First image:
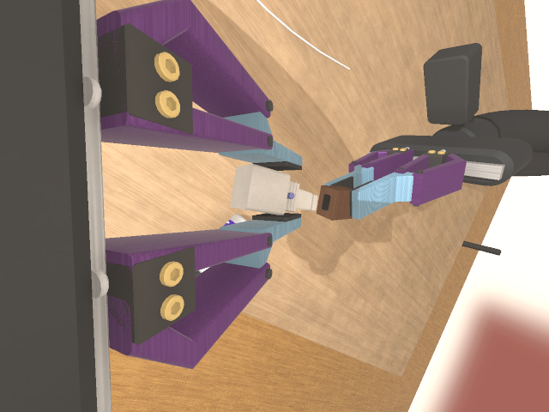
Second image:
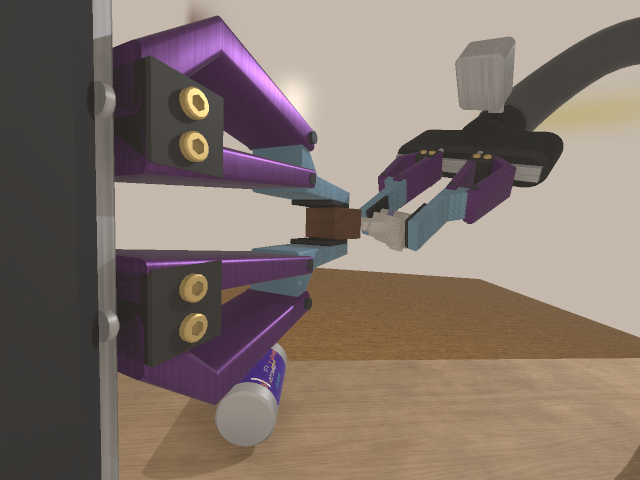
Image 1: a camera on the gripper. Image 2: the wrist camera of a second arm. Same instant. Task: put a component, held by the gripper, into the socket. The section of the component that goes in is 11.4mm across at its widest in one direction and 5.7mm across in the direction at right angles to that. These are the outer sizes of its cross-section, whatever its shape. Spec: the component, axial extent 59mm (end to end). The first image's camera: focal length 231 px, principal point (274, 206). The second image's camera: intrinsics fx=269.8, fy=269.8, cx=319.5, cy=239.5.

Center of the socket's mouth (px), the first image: (326, 202)
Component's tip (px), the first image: (314, 203)
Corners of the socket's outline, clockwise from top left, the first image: (324, 193), (331, 195), (327, 211), (321, 209)
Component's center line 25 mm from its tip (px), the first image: (287, 196)
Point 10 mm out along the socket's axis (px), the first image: (316, 202)
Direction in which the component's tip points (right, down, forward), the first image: [0.83, 0.16, 0.54]
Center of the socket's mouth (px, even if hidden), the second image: (345, 223)
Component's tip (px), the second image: (357, 223)
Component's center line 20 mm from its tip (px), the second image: (377, 226)
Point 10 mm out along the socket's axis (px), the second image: (355, 223)
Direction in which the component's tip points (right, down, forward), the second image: [-0.80, -0.05, -0.60]
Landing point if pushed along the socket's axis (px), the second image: (345, 223)
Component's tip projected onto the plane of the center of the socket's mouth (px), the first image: (326, 202)
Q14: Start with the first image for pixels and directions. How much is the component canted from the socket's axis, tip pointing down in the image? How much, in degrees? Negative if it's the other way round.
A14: 10.7
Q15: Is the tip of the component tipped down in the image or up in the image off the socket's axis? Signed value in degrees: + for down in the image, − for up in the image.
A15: 10.7
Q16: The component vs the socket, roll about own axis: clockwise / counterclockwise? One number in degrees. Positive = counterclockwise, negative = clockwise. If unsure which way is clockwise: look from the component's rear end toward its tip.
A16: 12.6
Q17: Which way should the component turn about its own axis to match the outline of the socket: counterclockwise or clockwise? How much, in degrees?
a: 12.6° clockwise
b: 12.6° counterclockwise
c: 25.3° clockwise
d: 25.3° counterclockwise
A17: a
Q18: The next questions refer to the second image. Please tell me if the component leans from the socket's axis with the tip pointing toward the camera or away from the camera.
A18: Away
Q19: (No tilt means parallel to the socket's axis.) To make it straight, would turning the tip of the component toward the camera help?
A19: Yes
